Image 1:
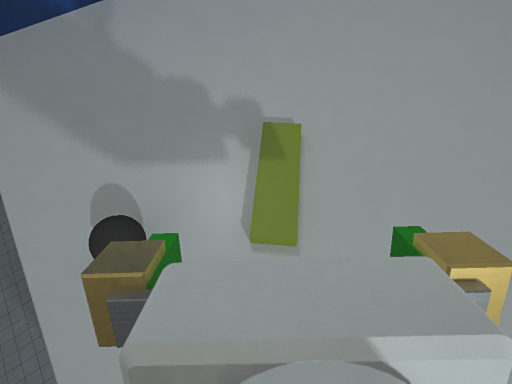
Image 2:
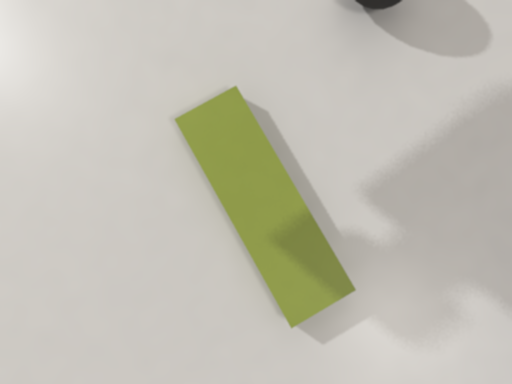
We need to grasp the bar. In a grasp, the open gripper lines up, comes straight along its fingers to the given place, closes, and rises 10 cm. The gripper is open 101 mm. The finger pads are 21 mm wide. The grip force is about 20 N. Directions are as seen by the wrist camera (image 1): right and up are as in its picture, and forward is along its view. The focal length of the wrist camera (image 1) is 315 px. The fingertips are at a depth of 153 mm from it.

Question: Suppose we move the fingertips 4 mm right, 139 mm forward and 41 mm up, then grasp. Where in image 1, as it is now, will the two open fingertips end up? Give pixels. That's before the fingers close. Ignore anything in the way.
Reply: [220, 179] and [329, 175]

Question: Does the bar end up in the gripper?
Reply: Yes
